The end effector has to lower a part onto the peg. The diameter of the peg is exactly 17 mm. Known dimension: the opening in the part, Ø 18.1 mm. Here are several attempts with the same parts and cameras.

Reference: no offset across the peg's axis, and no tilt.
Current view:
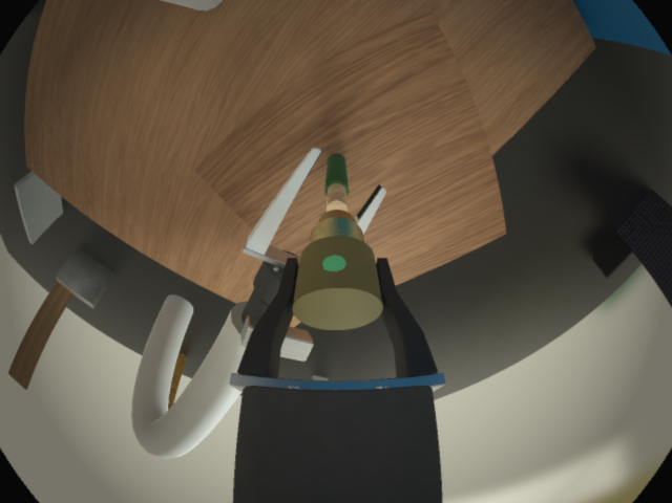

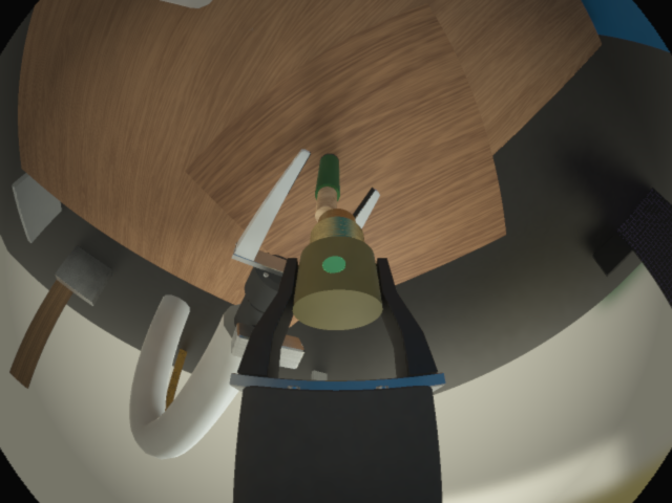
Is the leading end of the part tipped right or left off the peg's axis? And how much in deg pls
0.0°

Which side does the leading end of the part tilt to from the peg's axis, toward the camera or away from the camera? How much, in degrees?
0.0°

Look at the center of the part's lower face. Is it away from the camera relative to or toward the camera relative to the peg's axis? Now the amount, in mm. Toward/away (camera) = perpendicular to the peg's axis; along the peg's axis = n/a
0.5 mm toward

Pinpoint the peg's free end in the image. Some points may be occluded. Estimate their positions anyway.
(326,216)
